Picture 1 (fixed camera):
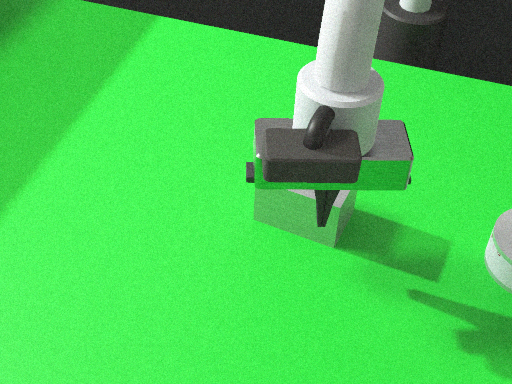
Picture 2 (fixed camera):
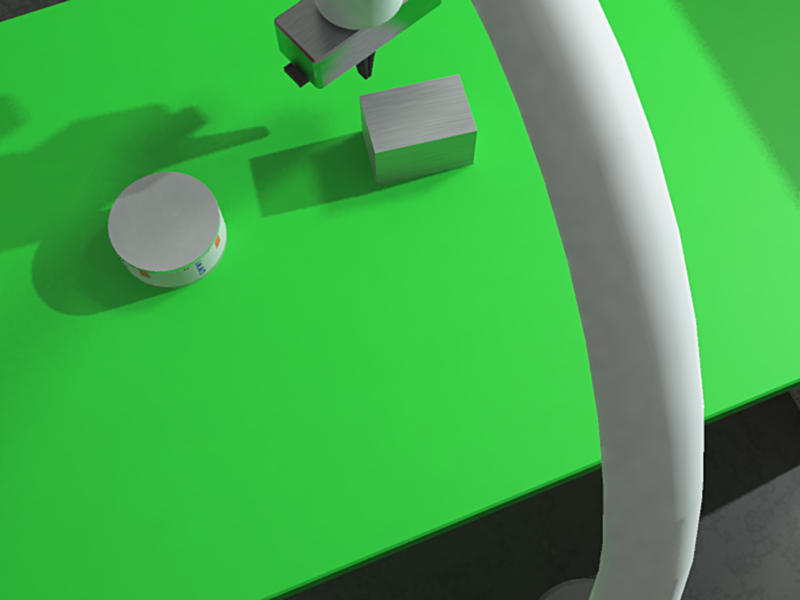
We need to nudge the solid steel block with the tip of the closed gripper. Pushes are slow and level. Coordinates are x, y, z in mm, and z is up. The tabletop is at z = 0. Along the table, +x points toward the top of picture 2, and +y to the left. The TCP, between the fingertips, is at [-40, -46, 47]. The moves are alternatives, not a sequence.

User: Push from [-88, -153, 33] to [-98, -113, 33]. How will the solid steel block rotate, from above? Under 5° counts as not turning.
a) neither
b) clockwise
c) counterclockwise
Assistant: b

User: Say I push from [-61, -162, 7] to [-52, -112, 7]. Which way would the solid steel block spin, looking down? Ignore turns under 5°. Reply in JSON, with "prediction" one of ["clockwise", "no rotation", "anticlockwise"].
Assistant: {"prediction": "anticlockwise"}

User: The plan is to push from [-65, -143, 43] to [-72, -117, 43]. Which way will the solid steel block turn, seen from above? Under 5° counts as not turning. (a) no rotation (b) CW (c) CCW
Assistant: a

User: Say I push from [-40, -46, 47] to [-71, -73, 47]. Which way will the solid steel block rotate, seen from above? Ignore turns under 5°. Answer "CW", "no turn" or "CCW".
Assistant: CCW

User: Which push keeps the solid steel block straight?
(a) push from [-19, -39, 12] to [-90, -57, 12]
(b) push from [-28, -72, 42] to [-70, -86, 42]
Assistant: (b)

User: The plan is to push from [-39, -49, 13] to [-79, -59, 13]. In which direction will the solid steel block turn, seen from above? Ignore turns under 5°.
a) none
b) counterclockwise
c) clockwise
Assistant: b

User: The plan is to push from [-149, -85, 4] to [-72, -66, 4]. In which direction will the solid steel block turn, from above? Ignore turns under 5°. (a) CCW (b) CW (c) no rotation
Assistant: b

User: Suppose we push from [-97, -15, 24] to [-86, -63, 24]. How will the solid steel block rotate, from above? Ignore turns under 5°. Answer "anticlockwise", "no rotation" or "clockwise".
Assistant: no rotation

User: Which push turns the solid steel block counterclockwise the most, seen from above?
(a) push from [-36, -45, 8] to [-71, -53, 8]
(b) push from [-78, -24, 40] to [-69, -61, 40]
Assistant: (a)
